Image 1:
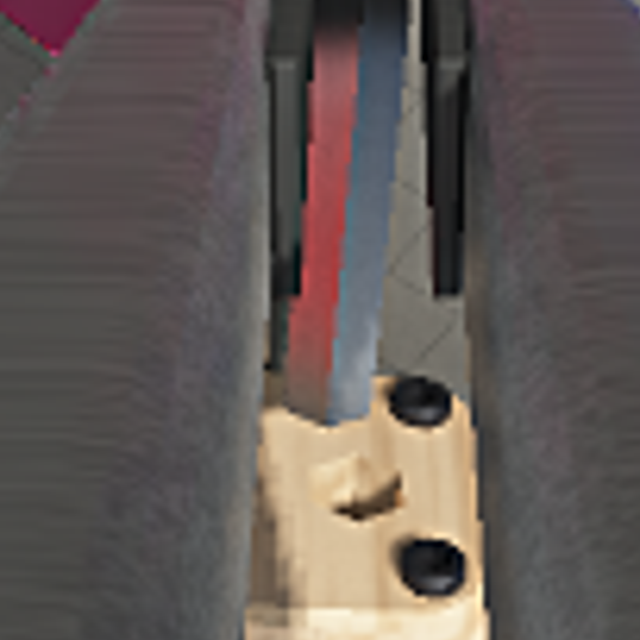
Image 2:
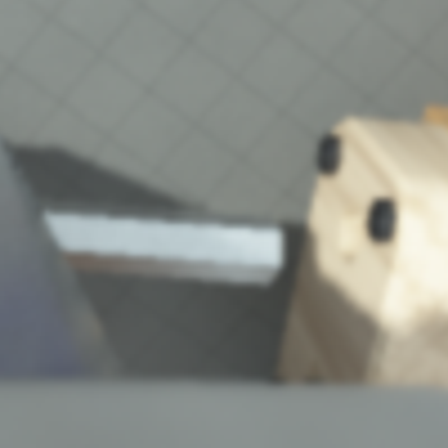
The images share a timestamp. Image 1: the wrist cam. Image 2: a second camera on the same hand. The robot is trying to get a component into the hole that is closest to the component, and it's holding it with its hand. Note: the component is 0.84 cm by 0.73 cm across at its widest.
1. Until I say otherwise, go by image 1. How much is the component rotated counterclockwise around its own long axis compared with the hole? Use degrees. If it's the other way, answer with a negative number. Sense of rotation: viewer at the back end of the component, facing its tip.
-1

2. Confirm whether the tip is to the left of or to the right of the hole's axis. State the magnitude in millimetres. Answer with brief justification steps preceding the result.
Tip at (326, 401), hole at (357, 487)
Gap along the axis ≈ 9.2 mm
Pushed straight in, it lands at (318, 489)
Its miss has a component of 38.3 px left
Scale that way ≈ 11.68 px/mm
Offset = 38.3 / 11.68 = 3.3 mm
So: Left, 3.3 mm

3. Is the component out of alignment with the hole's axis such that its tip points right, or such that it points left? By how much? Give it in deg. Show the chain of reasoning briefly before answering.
Tip at (326, 401)
30 mm back along its center line: (354, 89)
If it were straight, that would be at (354, 89)
The difference has a component of 0.0 px left
At about 12.87 px/mm, that's 0.0 / 12.87 = 0.0 mm
Its back end leans asin(0.0 / 30) = 0° that way
So: 0°

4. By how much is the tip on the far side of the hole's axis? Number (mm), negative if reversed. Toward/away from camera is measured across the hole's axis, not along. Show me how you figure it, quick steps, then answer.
Image 1: tip at (326, 401), hole at (357, 487)
Image 2: tip at (274, 250), hole at (351, 231)
Let g be the gap along the axis, d the offset away from image 1's camera, and s the offset to the right in image 1
s ≈ -3.3 mm
In image 1 it looks 6.7 mm out along the axis: 0.77 g + 0.63 d + 0.01 s = 6.7
In image 2 it looks 9.0 mm out along the axis: 0.94 g + 0.3 d - 0.15 s = 9.0
Solving: g = 9.2 mm, d = -0.6 mm
So: -0.6
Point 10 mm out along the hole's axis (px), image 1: (366, 392)
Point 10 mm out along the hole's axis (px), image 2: (272, 224)
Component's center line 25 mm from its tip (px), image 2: (78, 235)
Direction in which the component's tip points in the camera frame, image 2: [1.00, 0.08, 0.05]
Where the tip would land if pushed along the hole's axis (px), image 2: (346, 256)
